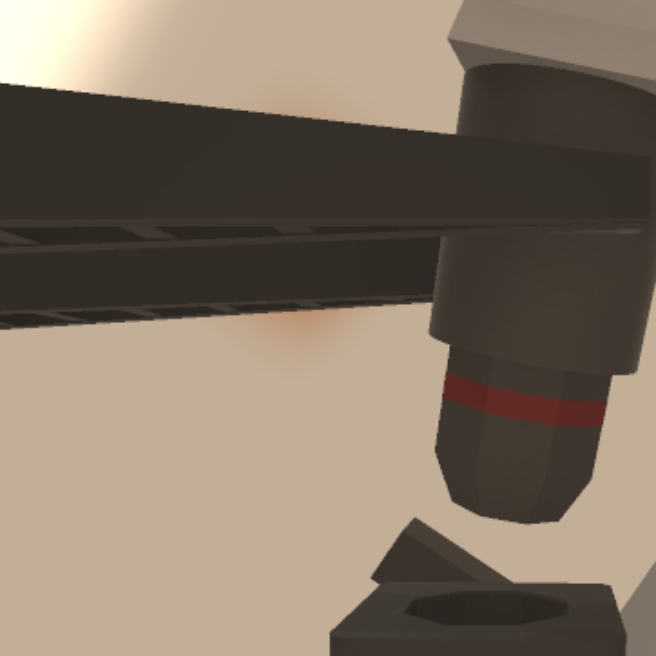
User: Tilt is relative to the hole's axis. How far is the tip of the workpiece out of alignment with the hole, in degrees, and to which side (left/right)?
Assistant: 9.2 degrees, left

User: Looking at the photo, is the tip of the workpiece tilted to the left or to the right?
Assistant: To the left.

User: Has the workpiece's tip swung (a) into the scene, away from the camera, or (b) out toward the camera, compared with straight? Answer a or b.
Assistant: a

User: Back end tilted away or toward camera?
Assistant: toward

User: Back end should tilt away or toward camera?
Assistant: away

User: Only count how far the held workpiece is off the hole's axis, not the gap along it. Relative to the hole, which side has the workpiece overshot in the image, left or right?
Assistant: Right

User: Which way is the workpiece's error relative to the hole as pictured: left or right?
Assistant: Right
